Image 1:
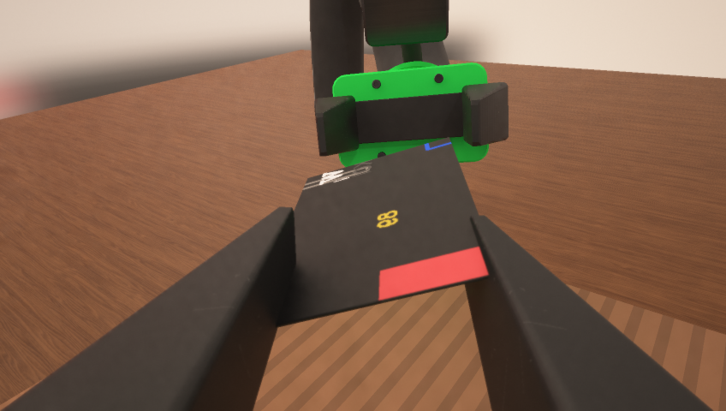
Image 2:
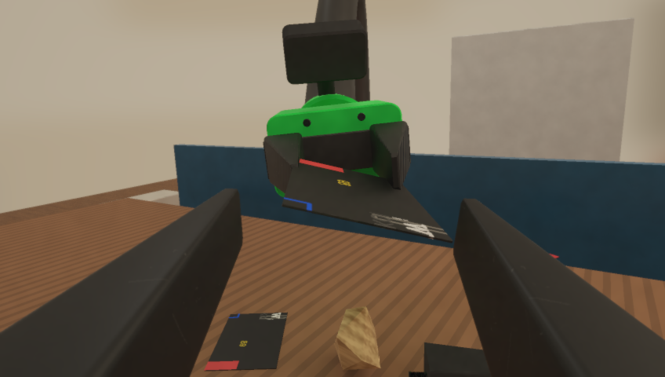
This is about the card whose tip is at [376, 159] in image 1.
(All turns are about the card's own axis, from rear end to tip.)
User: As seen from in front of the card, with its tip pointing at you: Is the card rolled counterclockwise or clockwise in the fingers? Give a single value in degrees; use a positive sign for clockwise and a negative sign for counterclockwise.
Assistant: 19
